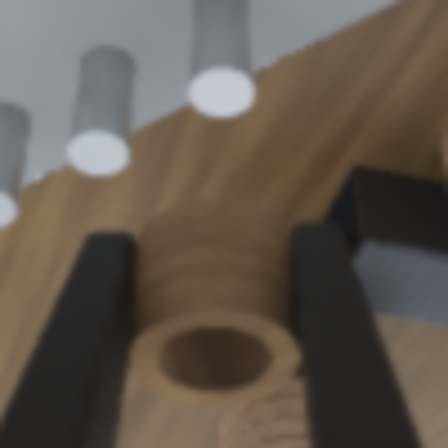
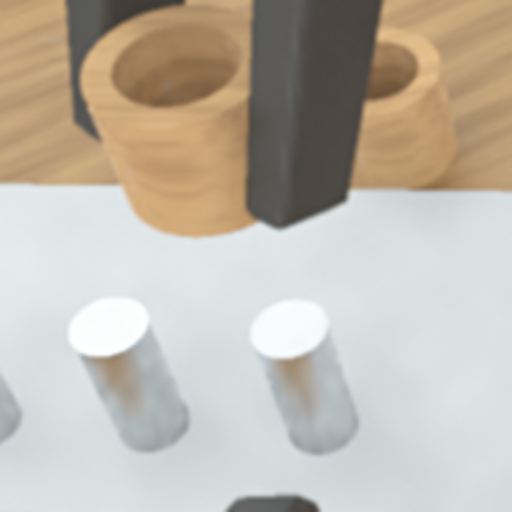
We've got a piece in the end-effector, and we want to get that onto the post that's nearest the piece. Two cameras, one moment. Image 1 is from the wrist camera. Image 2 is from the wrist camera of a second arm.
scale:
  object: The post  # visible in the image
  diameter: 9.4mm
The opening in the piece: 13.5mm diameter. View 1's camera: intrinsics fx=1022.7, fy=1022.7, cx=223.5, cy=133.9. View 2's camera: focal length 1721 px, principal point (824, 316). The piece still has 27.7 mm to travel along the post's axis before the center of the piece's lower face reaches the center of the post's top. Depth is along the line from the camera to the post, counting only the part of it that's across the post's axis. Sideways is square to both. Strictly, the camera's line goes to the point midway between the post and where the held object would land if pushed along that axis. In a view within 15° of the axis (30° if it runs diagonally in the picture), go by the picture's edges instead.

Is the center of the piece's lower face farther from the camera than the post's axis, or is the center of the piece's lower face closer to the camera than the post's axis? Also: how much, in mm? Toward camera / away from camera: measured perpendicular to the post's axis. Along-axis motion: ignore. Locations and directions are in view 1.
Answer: 2 mm farther

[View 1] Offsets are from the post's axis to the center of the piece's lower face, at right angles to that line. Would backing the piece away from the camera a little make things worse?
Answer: Yes

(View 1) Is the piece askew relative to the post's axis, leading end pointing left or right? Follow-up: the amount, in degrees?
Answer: 0 deg
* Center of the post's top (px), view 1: (222, 93)
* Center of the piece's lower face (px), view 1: (213, 248)
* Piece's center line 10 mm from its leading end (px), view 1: (214, 312)
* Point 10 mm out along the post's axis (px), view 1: (222, 141)
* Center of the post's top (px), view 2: (289, 328)
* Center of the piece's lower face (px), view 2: (216, 176)
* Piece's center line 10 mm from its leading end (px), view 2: (193, 111)
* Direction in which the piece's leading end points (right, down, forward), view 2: [-0.02, 0.65, 0.76]
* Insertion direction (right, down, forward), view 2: [-0.01, 0.65, 0.76]
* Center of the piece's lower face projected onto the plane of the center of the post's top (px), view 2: (273, 333)
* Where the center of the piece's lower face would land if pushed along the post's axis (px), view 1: (213, 101)
